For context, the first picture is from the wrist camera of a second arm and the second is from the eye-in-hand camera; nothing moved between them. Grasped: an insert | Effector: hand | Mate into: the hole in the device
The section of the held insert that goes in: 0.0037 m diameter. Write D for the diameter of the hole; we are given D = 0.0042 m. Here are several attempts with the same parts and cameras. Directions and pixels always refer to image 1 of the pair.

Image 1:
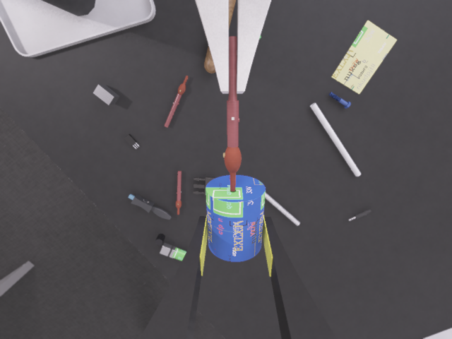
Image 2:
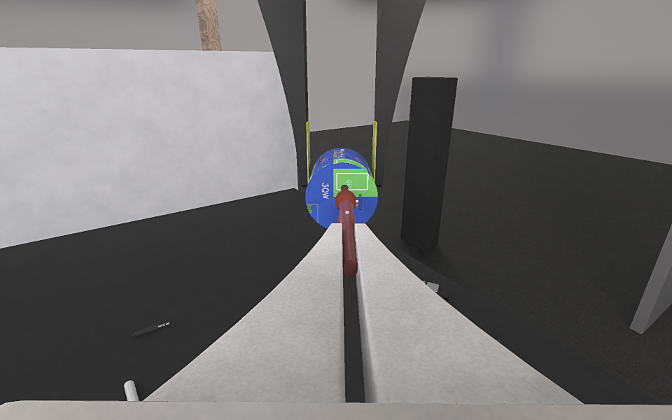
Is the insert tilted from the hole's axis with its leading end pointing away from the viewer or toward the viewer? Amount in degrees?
0 degrees
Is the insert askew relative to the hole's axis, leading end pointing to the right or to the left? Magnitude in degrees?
0 degrees
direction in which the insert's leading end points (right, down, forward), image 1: [0.01, 0.92, 0.38]

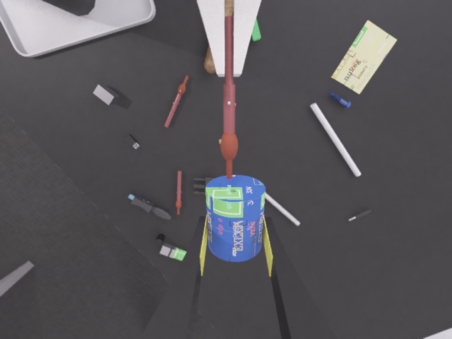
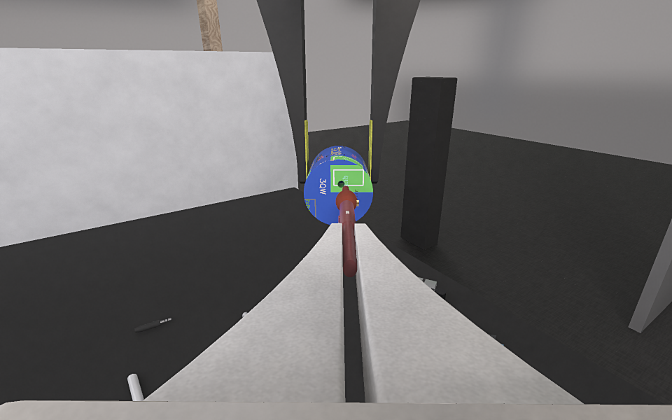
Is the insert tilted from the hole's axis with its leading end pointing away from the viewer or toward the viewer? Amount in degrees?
0 degrees
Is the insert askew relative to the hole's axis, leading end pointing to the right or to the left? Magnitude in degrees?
0 degrees
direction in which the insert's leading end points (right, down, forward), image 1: [0.01, 0.92, 0.38]

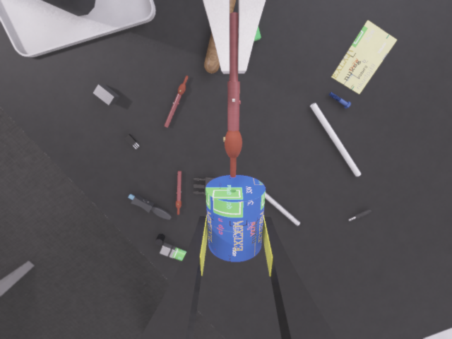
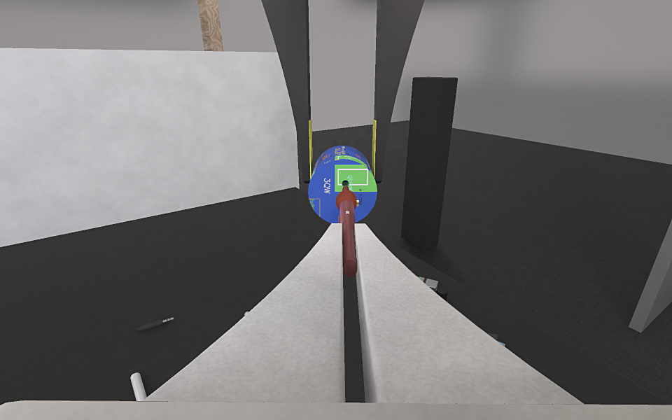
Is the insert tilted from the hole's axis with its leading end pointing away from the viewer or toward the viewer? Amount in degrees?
0 degrees
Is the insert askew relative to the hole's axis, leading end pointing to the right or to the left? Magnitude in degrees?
0 degrees
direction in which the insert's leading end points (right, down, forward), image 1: [0.01, 0.92, 0.38]

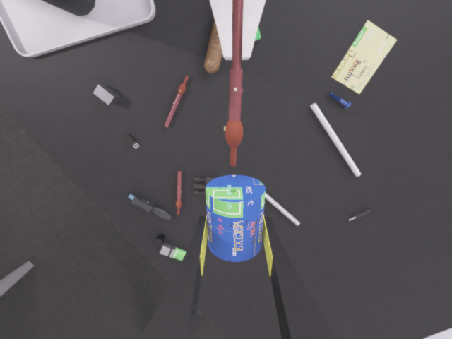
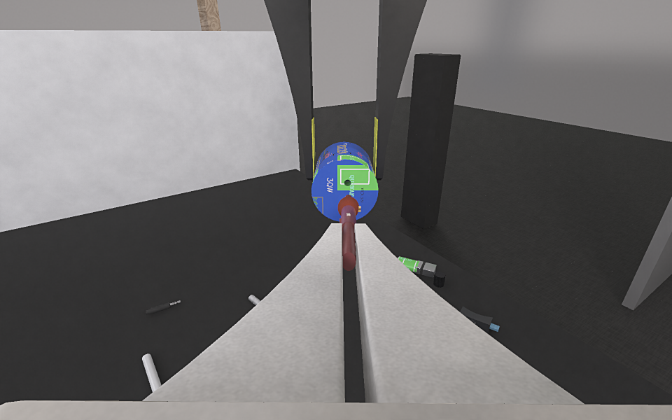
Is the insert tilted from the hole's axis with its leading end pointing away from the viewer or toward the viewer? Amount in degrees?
9 degrees away
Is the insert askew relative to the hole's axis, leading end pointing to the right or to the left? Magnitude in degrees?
1 degree left
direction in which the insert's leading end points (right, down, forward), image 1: [-0.01, 0.86, 0.52]

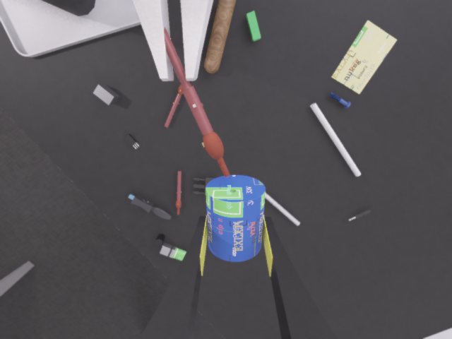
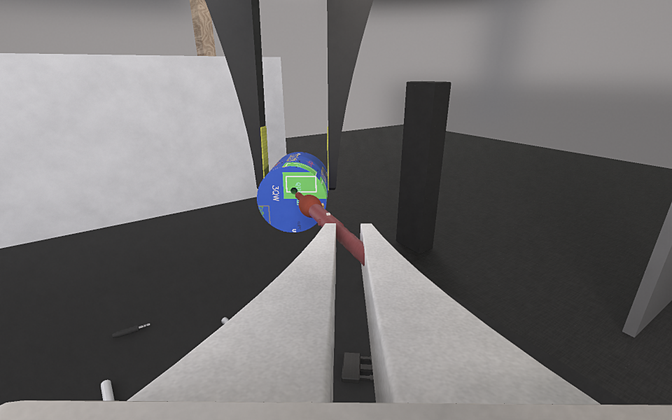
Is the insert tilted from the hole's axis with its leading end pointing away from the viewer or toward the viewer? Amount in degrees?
2 degrees away
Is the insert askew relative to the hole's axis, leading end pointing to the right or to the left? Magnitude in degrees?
22 degrees right
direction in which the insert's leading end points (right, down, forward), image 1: [0.38, 0.84, 0.38]
